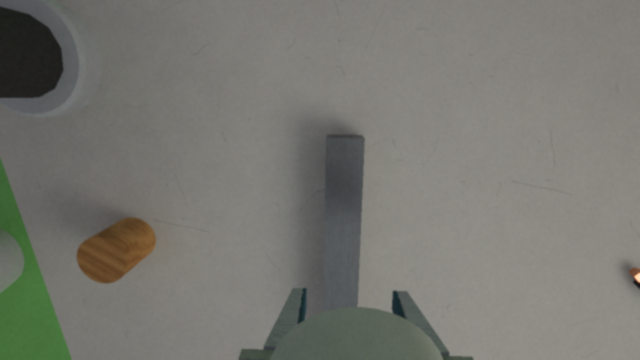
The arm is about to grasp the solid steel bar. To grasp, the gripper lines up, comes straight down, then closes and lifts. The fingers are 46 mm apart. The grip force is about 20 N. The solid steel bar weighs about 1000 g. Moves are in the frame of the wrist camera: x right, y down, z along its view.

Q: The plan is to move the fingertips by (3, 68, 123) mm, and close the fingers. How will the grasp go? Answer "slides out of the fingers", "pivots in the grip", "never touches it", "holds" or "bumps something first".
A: pivots in the grip

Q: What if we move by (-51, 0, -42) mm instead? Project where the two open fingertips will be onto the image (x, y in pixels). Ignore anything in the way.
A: (179, 333) and (290, 336)

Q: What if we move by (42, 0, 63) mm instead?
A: (367, 266) and (430, 268)
